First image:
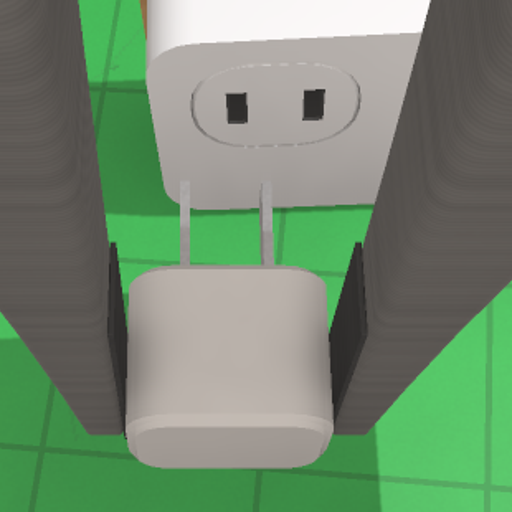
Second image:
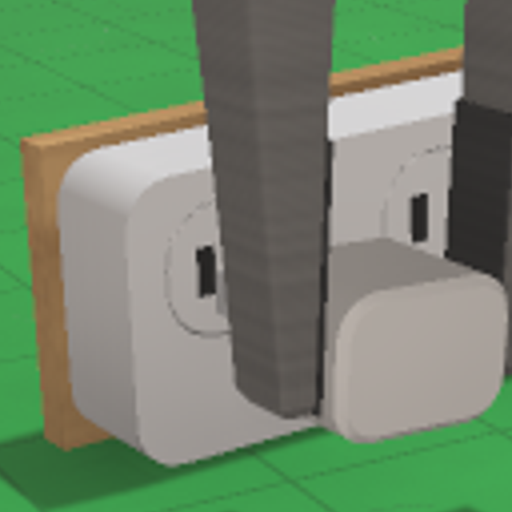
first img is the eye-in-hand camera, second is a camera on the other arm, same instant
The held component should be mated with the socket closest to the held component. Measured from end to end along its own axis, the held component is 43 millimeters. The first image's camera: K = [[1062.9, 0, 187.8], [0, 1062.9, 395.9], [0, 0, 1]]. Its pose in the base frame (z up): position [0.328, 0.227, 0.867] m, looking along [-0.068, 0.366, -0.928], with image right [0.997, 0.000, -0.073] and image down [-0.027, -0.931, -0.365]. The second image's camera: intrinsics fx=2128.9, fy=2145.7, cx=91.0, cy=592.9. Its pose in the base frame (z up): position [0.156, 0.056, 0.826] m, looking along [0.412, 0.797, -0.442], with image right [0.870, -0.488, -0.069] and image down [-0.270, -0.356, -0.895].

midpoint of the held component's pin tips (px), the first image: (224, 190)
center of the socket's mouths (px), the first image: (275, 107)
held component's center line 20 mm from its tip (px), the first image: (226, 303)
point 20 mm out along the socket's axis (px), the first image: (279, 211)
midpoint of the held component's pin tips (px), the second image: (254, 284)
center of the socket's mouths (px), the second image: (239, 263)
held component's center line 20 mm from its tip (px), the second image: (330, 318)
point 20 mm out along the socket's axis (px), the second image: (310, 293)
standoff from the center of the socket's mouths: 17 mm
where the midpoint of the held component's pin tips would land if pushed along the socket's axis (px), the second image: (194, 258)
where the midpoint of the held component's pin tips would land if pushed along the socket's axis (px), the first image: (223, 99)

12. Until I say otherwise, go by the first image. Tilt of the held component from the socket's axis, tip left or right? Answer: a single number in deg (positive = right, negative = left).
0

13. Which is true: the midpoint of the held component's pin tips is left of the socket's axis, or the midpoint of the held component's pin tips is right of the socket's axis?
left

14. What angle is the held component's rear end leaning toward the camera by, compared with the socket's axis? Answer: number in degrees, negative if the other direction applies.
0

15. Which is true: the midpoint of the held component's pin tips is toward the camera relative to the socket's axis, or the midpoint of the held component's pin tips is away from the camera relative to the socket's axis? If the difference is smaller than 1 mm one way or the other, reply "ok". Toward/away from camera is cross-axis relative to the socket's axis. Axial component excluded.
toward

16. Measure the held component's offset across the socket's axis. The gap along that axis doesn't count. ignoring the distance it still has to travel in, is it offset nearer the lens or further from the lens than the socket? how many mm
nearer the lens, 3 mm
